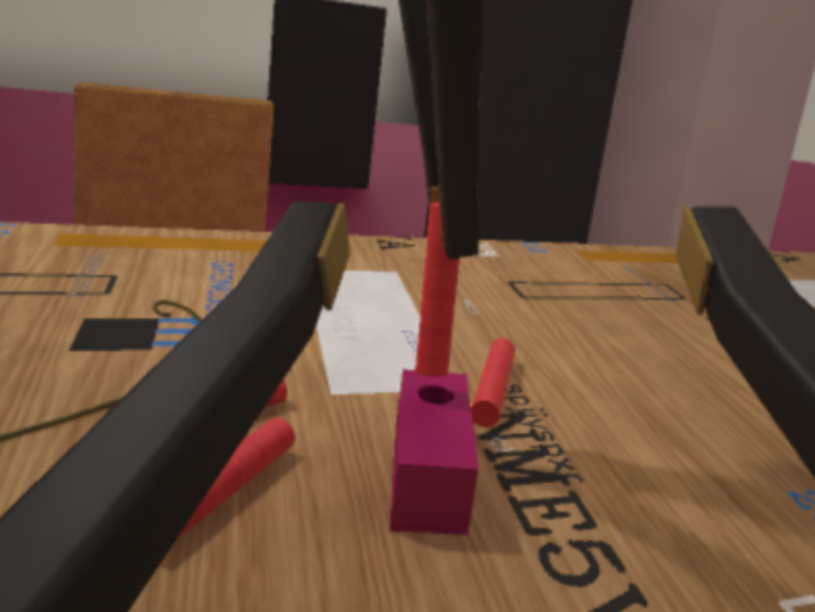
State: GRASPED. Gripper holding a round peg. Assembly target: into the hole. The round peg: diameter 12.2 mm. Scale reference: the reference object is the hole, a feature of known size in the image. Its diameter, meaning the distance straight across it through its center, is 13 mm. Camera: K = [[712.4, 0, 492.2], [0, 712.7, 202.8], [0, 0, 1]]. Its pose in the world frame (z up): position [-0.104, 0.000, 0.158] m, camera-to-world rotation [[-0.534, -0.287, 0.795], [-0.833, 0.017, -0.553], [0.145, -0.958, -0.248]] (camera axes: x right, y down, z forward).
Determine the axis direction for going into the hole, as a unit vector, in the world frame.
[0.00, 0.00, -1.00]
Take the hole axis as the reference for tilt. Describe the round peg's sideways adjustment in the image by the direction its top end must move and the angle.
Right, 2°
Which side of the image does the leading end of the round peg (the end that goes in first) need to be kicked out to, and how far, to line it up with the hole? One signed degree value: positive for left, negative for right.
2°
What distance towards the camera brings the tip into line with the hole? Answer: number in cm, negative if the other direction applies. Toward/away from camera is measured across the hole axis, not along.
-0.06
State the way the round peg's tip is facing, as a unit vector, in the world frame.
[-0.13, 0.04, -0.99]
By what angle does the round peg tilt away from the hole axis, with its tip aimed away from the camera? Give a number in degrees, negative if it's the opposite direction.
-7
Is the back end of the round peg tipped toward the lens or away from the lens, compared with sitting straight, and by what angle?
Away from the lens, 7°
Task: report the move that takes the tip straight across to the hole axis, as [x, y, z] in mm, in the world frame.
[-0.9, -2.7, 0.0]
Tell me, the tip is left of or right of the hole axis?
Left
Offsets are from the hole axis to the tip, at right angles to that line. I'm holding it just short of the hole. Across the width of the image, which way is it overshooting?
To the left.
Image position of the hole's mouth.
(436, 394)
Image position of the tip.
(431, 370)
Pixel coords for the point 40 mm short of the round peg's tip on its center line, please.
(442, 262)
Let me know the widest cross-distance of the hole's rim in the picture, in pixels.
36 px
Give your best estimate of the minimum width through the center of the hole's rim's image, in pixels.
18 px
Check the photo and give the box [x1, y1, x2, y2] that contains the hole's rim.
[418, 384, 453, 403]
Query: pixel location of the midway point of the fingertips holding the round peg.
(453, 236)
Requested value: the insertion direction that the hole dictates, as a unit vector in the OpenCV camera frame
[-0.14, 0.96, 0.25]
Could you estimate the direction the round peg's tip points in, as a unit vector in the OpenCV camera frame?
[-0.10, 0.99, 0.12]
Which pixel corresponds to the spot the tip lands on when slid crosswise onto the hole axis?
(439, 370)
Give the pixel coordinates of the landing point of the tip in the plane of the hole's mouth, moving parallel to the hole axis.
(428, 393)
